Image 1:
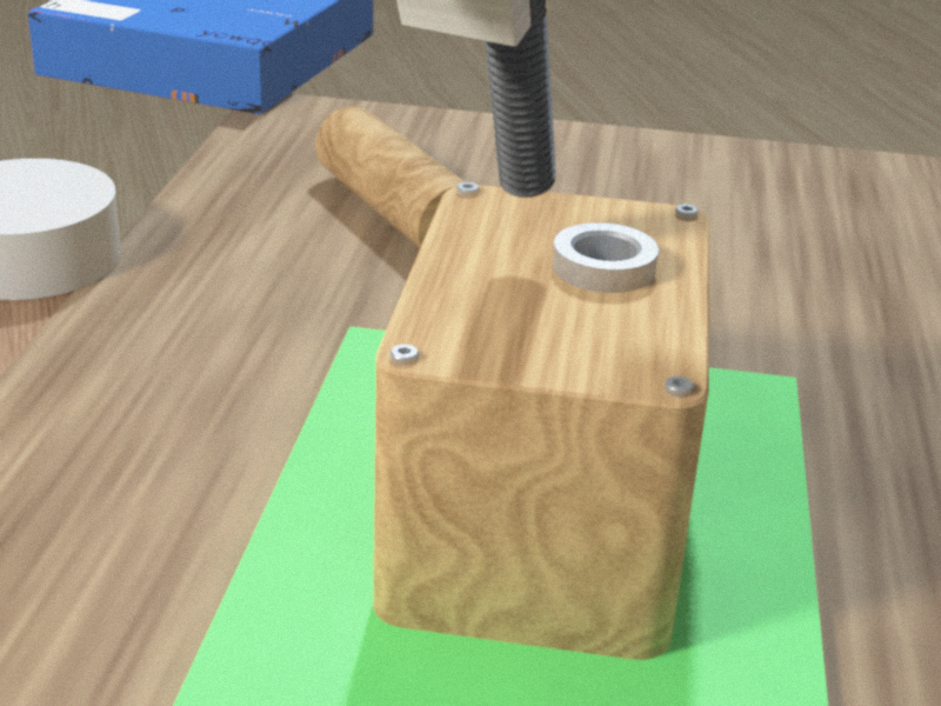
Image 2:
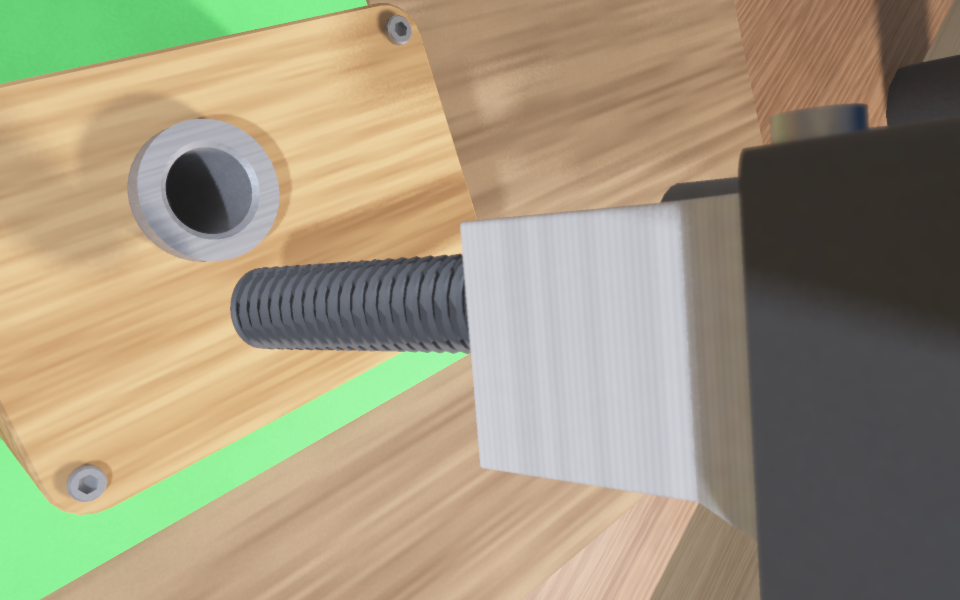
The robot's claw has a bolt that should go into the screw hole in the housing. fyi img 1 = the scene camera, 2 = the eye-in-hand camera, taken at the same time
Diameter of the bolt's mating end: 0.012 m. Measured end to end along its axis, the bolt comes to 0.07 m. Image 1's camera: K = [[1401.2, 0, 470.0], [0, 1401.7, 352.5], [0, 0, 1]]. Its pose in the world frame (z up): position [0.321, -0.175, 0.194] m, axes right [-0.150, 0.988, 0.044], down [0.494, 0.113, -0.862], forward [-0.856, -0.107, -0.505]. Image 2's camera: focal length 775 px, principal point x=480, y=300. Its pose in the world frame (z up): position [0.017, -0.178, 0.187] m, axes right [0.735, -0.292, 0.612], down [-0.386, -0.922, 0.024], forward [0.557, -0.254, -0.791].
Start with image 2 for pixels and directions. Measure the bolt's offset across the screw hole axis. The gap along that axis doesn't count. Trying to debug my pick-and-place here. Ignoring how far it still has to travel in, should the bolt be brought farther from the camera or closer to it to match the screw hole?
Closer

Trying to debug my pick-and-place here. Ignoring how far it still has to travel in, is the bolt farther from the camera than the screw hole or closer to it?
Farther

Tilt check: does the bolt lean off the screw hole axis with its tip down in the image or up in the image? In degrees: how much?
0.3° down

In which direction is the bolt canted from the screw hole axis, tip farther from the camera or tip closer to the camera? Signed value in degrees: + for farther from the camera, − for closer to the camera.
-19.3

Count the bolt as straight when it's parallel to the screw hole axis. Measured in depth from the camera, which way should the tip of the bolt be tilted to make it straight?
Away from the camera
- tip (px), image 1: x=527, y=180
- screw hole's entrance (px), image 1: x=606, y=245
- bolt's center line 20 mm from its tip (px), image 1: x=521, y=102
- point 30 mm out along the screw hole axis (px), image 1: x=620, y=106
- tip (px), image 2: x=261, y=308
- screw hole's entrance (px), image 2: x=212, y=190
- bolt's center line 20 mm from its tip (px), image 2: x=367, y=305
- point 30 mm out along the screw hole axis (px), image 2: x=296, y=168
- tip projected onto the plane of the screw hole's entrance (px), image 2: x=233, y=305
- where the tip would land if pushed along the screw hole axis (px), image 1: x=524, y=229

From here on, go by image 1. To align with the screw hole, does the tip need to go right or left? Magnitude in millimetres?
17 mm right

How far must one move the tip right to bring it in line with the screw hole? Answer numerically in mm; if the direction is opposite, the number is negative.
17

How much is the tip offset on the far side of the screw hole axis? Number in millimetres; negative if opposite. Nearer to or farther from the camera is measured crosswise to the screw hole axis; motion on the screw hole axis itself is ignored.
5

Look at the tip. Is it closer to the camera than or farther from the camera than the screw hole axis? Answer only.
farther
